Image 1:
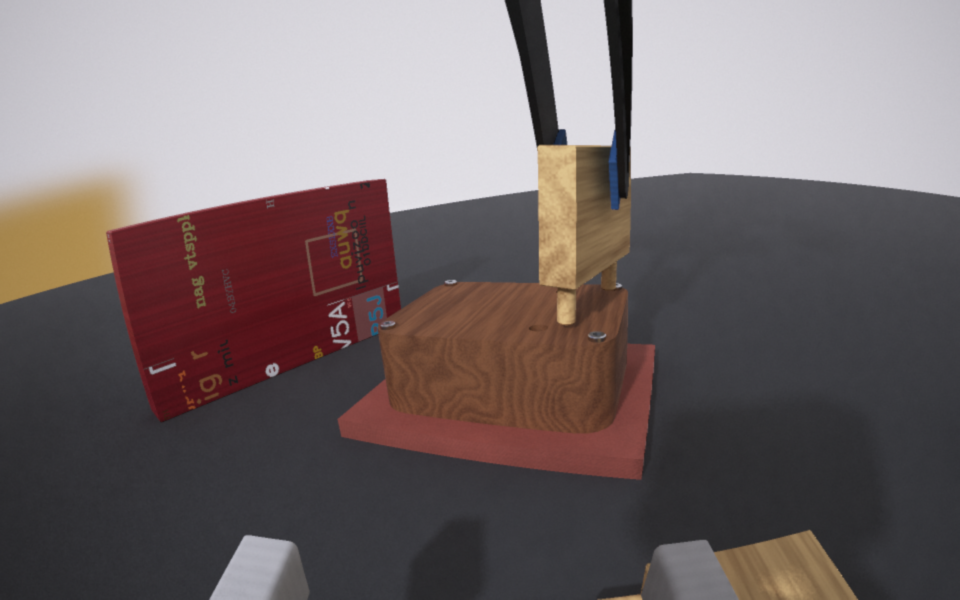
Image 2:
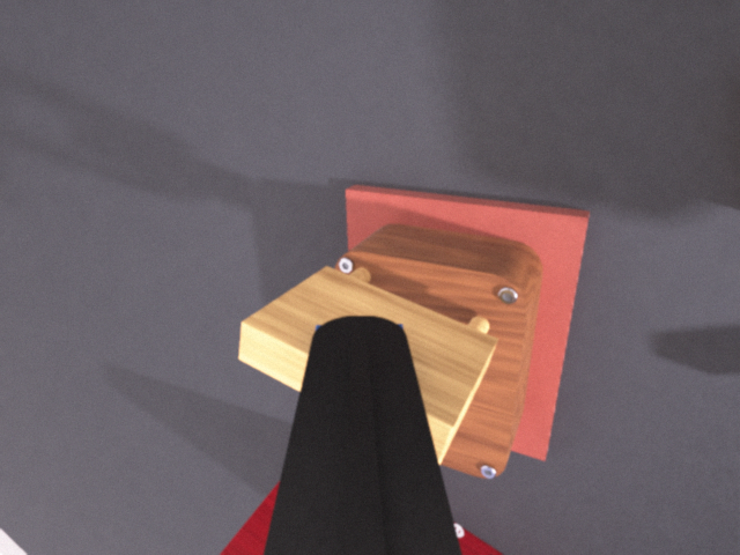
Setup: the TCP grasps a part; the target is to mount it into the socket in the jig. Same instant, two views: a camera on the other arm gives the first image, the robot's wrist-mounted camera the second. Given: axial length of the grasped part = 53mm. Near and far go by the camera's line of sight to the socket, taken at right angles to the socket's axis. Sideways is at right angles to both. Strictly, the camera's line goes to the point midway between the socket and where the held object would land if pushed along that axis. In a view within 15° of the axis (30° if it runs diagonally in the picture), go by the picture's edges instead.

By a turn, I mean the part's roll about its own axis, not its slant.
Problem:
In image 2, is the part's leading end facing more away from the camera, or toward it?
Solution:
away

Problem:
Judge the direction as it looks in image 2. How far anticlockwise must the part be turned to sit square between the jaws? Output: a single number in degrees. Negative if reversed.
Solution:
12.3

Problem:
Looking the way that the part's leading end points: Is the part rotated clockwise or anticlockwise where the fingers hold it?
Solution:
clockwise

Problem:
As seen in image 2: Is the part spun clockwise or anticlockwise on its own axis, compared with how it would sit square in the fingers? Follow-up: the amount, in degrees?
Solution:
clockwise, 12.3°
